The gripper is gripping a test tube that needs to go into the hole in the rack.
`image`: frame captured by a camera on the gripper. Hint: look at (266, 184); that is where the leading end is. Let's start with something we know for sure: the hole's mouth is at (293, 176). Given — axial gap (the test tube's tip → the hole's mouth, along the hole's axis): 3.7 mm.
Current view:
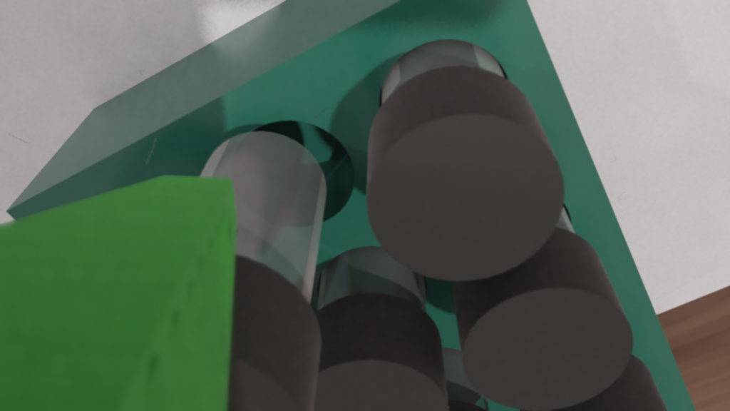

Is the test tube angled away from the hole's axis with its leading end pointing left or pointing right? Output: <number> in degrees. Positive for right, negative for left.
1
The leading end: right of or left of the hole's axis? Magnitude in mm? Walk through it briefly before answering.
Leading end at (266, 184), hole at (293, 176)
Gap along the axis ≈ 3.7 mm
Pushed straight in, it lands at (269, 171)
Its miss has a component of 23.8 px left
Scale that way ≈ 6.93 px/mm
Offset = 23.8 / 6.93 = 3.4 mm
=> left, 3.4 mm
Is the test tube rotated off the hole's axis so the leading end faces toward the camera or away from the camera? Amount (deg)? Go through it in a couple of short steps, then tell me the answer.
If it were straight, the test tube would be seen about 32° from end-on
It's seen about 29° from end-on
Its back end leans 32 - 29 = 3° toward the camera, so its leading end points away from the camera
=> away, 3 degrees
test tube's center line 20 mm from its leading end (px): (240, 265)
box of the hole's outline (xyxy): [231, 120, 354, 227]
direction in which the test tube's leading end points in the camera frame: [0.01, -0.49, 0.87]
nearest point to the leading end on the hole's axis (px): (290, 189)
